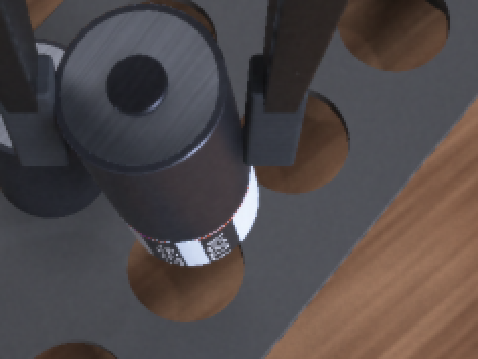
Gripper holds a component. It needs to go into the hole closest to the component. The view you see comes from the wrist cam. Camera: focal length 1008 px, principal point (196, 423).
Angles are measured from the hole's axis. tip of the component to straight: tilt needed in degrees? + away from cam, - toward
-5°

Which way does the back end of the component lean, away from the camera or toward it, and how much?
Toward the camera, 5 degrees.

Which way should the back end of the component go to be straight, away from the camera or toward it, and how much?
Away from the camera, 5 degrees.

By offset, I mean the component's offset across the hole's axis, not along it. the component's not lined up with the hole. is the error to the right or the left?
to the right

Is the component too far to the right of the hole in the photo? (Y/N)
Y

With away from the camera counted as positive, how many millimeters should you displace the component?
-1.3 mm

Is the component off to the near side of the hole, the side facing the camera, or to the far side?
far

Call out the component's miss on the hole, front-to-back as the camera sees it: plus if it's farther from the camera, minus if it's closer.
+1.3 mm

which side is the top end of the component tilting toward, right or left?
left

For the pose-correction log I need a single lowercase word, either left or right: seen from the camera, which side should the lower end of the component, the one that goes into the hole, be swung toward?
left

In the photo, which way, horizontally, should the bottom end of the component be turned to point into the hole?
Left
